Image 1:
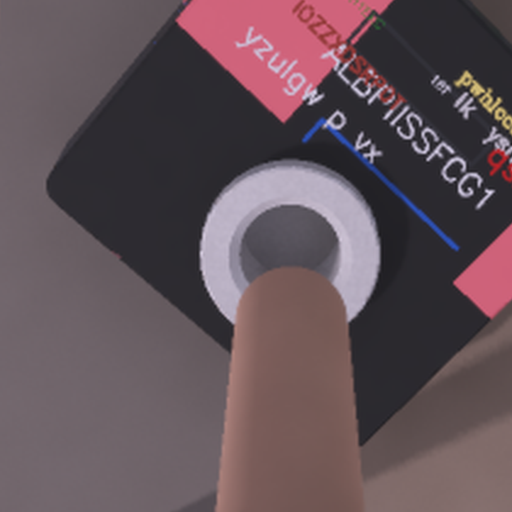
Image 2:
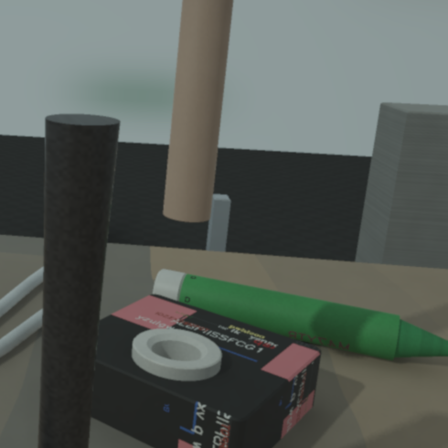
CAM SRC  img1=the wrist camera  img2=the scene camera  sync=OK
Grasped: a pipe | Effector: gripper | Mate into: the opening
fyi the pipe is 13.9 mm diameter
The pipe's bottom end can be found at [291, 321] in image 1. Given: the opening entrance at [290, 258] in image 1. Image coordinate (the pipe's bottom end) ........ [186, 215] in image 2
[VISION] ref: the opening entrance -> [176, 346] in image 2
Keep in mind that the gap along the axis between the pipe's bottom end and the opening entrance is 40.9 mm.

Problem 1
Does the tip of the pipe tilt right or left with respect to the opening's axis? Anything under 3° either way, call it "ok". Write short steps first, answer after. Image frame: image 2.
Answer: Tip at [186, 215]
50 mm back along its center line: [203, 46]
If it were straight, that would be at [203, 46]
The difference has a component of 0.0 px right
At about 3.63 px/mm, that's 0.0 / 3.63 = 0.0 mm
Its rear end leans asin(0.0 / 50) = 0° that way
So: ok
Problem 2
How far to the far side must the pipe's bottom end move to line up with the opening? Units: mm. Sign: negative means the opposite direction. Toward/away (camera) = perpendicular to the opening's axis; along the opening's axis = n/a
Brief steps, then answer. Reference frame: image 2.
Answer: Image 2: tip at [186, 215], opening at [176, 346]
Image 1: tip at [291, 321], opening at [290, 258]
Let g be the gap along the axis, d the offset away from image 2's camera, and s the offset to the right in image 2
s ≈ -0.9 mm
In image 2 it looks 38.8 mm out along the axis: 0.9 g + 0.43 d = 38.8
In image 1 it looks 7.5 mm out along the axis: 0.29 g - 0.93 d + 0.24 s = 7.5
Solving: g = 41.0 mm, d = 4.5 mm
So: -4.5
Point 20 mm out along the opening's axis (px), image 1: [289, 302]
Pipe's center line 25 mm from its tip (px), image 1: [290, 398]
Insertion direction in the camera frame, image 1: [0.00, -0.51, 0.86]
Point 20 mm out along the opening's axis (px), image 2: [182, 286]
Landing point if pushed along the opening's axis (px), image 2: [174, 340]
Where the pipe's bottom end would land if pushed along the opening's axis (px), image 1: [292, 228]
